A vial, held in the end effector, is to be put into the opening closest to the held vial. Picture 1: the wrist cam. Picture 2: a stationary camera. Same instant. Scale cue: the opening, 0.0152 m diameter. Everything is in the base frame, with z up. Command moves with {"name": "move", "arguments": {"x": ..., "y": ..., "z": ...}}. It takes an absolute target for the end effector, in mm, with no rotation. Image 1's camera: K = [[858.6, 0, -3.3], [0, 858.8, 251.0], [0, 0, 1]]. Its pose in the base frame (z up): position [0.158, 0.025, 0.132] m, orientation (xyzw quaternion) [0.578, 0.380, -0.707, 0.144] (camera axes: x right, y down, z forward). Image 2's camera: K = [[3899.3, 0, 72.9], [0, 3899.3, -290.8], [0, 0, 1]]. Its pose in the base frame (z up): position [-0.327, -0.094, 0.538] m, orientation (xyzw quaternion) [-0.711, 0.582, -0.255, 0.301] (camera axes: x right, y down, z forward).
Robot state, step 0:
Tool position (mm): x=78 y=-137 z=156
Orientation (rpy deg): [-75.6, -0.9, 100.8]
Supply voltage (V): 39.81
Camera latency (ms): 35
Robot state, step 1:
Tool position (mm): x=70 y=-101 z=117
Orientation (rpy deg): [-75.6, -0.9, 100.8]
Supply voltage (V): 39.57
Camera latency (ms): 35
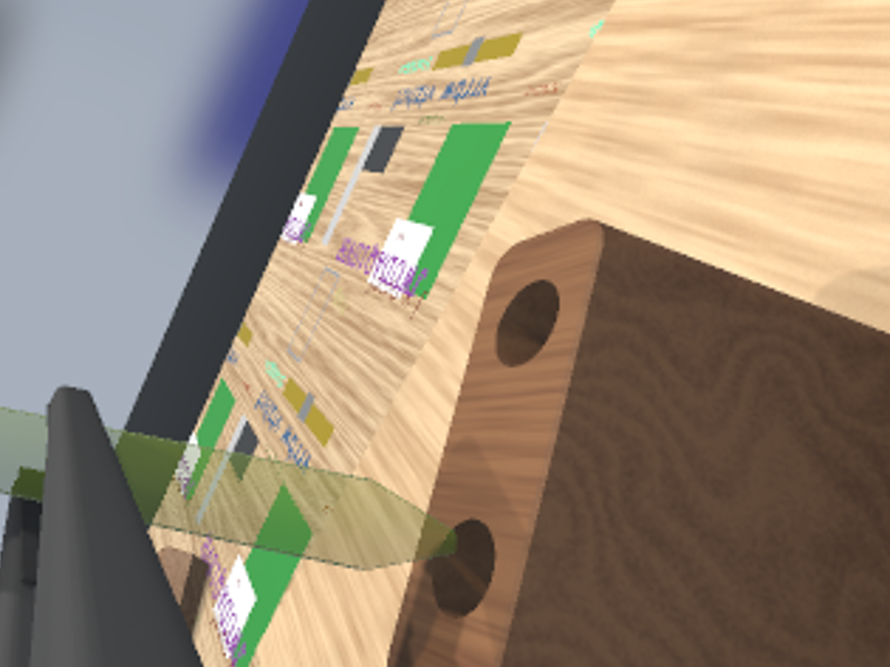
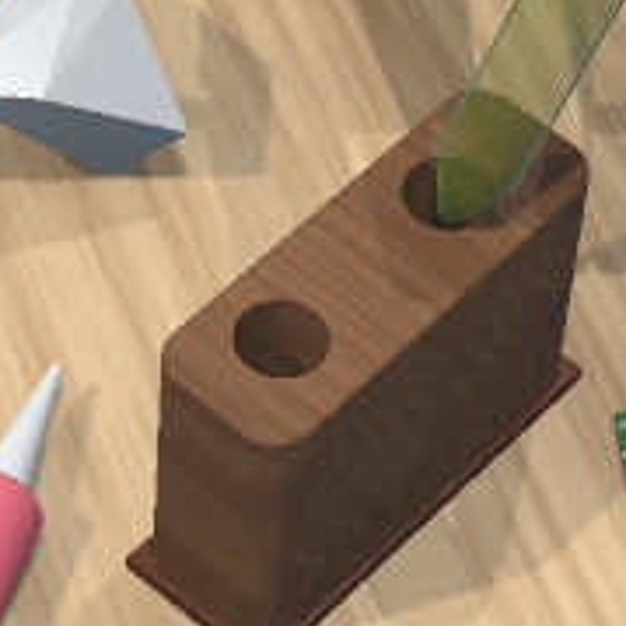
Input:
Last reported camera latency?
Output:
35 ms

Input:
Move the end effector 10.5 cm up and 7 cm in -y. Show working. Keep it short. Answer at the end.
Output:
Now at x=70 y=-101 z=117
Move by x=0 y=-70 z=105
x: 70 + 0 = 70
y: -101 - 70 = -171
z: 117 + 105 = 222
Final answer: {"name": "move", "arguments": {"x": 70, "y": -171, "z": 222}}
